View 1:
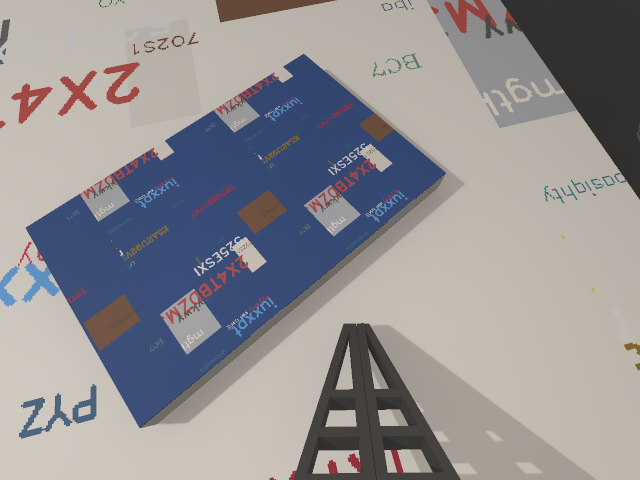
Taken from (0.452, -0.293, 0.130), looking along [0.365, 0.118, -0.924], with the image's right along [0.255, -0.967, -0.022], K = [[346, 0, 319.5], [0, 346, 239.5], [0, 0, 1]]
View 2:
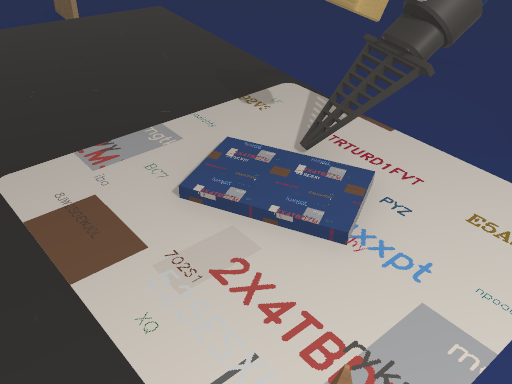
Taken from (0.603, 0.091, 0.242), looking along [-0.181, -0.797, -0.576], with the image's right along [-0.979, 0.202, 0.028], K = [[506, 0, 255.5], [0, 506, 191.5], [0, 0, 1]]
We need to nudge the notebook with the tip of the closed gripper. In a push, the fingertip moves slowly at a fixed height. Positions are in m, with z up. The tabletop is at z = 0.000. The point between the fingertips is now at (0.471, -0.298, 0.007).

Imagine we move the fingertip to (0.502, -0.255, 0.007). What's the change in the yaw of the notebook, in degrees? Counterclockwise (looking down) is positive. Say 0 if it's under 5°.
0

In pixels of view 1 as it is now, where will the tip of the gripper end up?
(266, 224)
